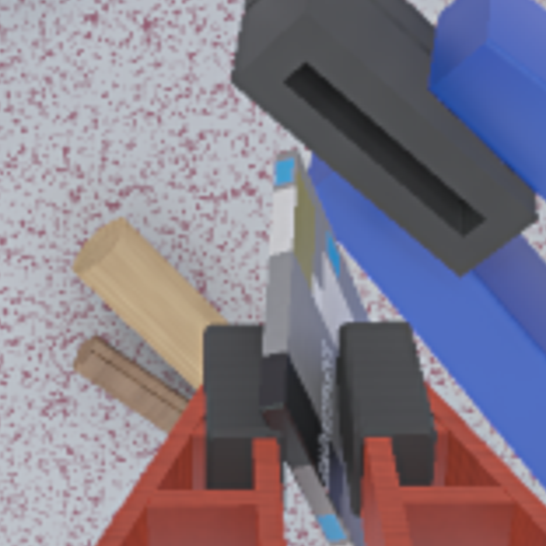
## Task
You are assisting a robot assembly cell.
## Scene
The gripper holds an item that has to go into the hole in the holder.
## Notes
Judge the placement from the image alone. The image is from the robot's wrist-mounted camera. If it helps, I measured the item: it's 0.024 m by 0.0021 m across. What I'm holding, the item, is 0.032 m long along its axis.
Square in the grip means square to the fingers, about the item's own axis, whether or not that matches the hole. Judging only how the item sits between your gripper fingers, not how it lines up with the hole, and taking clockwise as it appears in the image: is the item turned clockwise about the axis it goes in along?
No
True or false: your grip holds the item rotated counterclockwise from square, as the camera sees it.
True
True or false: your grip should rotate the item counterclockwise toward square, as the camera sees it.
False
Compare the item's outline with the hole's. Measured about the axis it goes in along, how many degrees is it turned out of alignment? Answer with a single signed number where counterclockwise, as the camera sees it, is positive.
-27.6 degrees
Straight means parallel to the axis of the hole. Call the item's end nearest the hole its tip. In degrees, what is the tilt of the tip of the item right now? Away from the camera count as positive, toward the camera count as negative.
-6.2°
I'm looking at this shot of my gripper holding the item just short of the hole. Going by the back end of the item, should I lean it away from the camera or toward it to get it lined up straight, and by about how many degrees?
Toward the camera, 6.2°
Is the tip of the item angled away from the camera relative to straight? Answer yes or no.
no
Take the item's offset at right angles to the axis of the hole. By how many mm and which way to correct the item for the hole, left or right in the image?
5.3 mm right
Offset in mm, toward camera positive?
-5.8 mm
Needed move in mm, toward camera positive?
5.8 mm
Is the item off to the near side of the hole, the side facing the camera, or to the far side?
far
